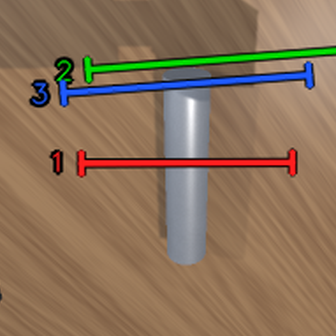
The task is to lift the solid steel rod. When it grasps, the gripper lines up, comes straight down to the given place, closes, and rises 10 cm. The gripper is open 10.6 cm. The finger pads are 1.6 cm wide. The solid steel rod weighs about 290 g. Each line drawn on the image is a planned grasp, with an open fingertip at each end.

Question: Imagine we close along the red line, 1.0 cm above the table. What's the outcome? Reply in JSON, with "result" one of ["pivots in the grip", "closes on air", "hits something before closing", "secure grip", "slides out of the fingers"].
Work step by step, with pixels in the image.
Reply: Open fingertips: (81, 163) and (292, 162)
Way in: clear.
The fingers overlap it by 1.2 cm from their tips.
Width at the pads: 2.1 cm
Once gripped, the pads press on it head-on.
Weight: about 290 g
Center of mass: (186, 172), 0.5 cm horizontally from the middle of where it's gripped
The pads can hold that.
Answer: {"result": "secure grip"}
